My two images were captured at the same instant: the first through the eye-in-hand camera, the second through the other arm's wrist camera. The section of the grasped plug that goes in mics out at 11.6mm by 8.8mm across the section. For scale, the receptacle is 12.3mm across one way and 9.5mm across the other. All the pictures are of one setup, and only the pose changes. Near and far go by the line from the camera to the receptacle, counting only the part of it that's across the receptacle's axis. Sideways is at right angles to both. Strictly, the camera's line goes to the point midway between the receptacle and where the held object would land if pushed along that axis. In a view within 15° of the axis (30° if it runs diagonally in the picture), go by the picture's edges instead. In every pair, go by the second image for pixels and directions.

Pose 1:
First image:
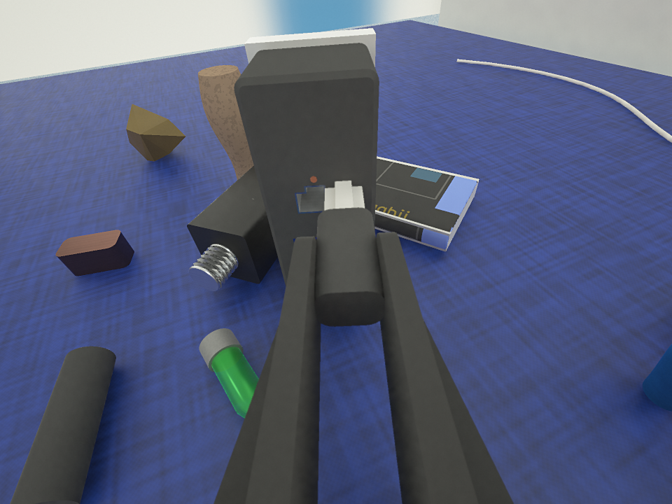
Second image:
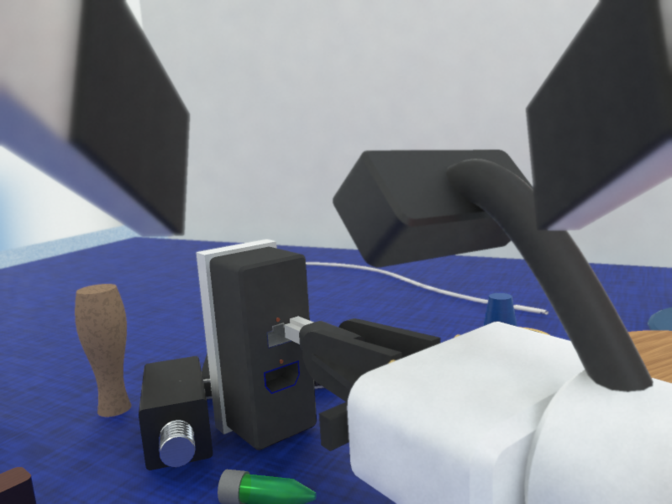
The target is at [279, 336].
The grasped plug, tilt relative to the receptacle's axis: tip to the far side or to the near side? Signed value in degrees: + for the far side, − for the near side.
0
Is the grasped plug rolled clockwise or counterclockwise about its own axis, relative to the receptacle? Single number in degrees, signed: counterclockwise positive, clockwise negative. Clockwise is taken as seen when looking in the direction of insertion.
0
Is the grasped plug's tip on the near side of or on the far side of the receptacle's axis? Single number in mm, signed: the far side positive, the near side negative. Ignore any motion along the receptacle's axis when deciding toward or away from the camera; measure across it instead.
6.2
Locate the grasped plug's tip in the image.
[294, 328]

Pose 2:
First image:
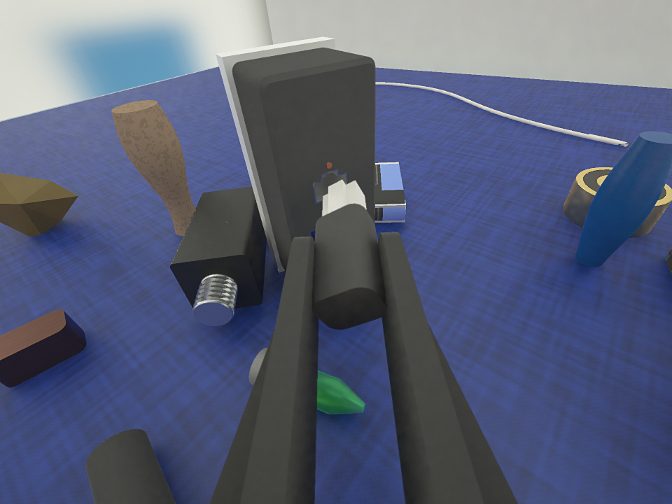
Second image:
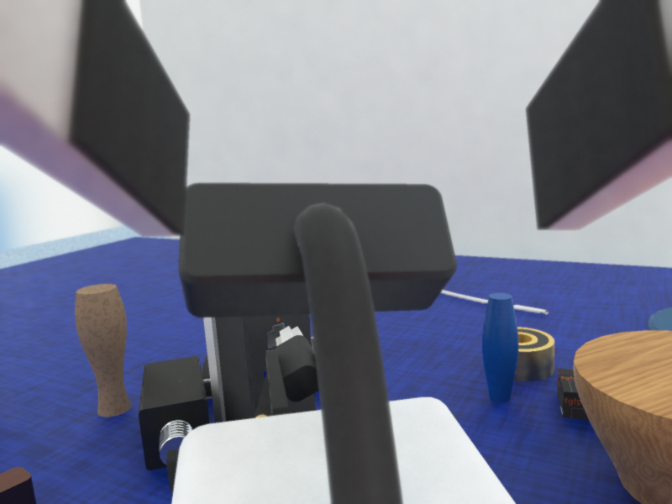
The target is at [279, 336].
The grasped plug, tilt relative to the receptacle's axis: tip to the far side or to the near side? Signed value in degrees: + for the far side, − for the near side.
21
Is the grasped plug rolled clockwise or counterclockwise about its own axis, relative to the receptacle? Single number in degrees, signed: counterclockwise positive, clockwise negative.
26
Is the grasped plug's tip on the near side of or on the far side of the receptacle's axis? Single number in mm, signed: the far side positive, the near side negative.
-2.4
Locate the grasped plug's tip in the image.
[289, 337]
